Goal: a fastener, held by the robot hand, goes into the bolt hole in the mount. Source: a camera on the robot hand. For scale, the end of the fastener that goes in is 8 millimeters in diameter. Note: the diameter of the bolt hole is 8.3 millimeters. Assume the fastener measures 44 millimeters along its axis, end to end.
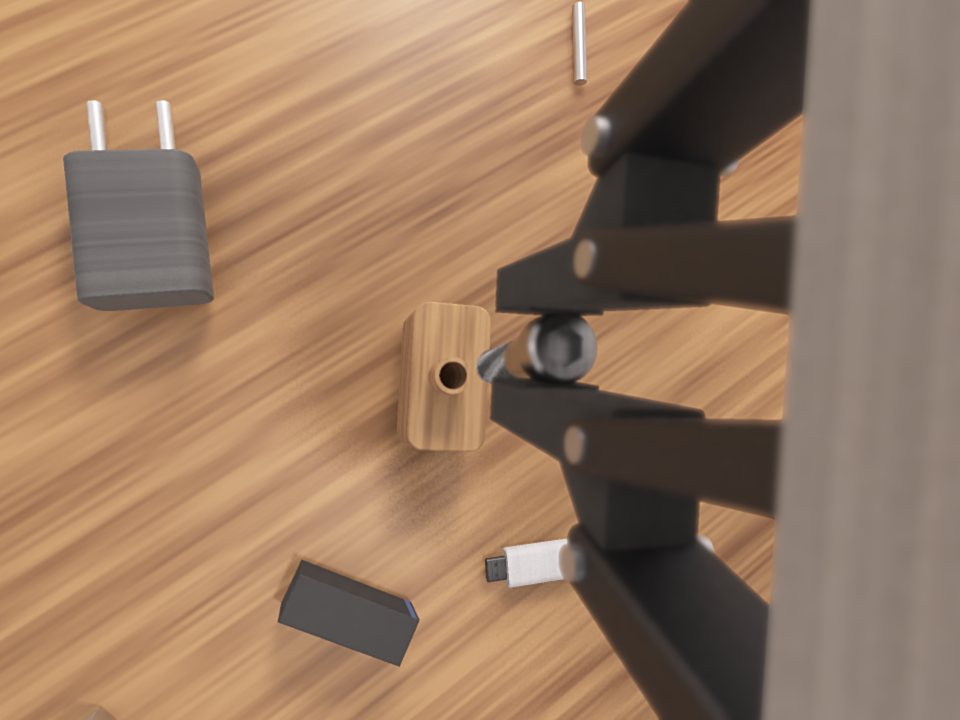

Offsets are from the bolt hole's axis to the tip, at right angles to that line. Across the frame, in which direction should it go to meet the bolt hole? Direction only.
left
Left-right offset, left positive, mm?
-0.7 mm
